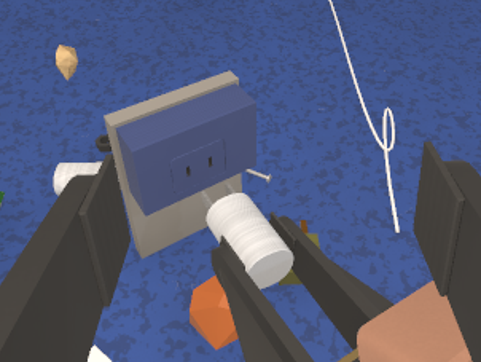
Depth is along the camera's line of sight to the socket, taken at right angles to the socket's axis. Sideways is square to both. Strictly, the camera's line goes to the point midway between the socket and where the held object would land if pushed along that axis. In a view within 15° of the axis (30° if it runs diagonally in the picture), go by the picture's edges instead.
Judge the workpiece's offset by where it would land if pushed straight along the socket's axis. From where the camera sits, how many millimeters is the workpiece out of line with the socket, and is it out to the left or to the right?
2 mm, to the left
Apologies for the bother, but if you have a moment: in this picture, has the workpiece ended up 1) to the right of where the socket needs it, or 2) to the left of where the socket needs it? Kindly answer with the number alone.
2
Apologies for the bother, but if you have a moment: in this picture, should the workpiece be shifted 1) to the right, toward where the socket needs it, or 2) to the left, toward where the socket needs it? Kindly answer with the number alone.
1
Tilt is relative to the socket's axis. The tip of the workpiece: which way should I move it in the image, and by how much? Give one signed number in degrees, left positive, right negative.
2°
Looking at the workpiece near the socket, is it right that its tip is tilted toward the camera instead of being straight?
No
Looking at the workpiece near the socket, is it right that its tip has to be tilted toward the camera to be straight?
Yes
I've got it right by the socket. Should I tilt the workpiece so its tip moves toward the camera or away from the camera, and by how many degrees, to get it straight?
Tip toward the camera, 8°
